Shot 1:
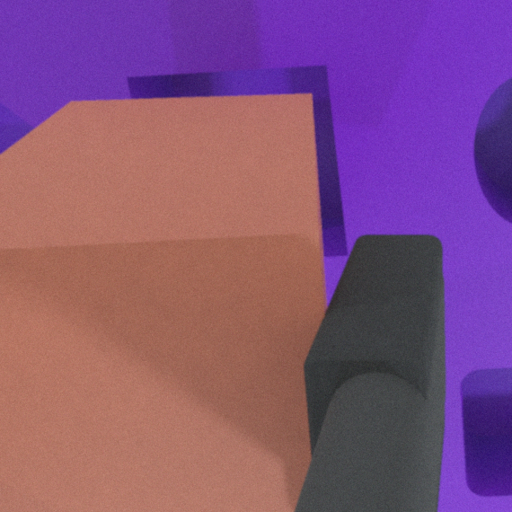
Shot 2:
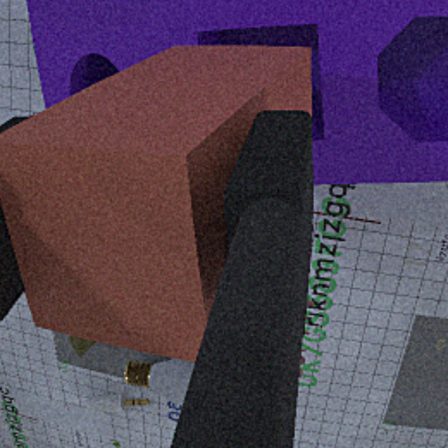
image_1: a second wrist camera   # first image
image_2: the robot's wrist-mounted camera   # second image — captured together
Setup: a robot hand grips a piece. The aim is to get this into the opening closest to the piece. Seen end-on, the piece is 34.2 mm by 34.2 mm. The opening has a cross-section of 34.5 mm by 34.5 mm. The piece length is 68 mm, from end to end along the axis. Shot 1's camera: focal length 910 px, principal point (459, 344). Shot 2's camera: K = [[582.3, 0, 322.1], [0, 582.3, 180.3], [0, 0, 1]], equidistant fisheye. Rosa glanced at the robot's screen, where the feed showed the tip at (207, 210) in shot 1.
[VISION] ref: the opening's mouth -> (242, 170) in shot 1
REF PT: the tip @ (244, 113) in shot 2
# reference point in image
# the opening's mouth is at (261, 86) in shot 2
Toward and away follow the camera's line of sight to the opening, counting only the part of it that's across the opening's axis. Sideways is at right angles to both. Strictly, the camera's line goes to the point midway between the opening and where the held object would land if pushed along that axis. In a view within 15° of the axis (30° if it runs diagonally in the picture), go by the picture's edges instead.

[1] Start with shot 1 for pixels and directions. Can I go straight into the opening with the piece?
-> Not yet. Swing the piece's tail end 8° left, pivoting on its tip. Turn it 3° counterclockwise, as seen from its tail end. Then push it straight in.
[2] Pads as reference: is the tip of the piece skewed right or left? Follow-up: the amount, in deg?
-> 10° left
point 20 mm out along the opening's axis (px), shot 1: (216, 200)
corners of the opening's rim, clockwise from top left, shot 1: (126, 77), (326, 65), (348, 255), (165, 266)
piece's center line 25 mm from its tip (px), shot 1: (189, 265)
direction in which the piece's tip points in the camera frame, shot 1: [-0.15, -0.41, 0.90]
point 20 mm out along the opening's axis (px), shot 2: (248, 107)
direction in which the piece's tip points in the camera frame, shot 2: [0.21, -0.40, 0.89]
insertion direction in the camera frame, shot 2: [0.07, -0.41, 0.91]
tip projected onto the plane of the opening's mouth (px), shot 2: (261, 86)
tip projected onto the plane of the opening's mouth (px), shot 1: (242, 170)
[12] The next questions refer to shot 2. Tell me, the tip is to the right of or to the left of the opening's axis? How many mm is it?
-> 0.0 mm
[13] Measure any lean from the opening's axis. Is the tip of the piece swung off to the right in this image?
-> Yes.
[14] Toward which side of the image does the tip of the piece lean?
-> Right
